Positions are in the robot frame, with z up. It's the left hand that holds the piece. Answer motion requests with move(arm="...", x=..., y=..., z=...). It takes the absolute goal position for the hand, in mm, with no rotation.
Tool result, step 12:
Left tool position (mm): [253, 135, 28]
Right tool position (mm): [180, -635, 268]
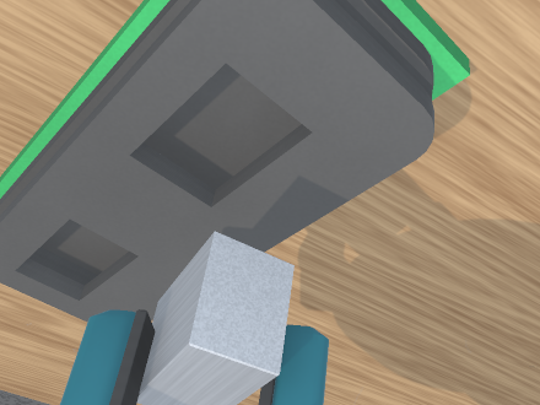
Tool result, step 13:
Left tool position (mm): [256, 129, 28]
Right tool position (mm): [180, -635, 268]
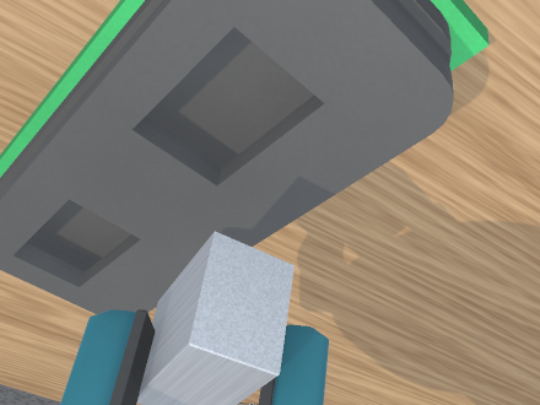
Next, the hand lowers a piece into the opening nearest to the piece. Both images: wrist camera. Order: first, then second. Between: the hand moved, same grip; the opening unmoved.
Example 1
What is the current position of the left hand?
[256, 129, 28]
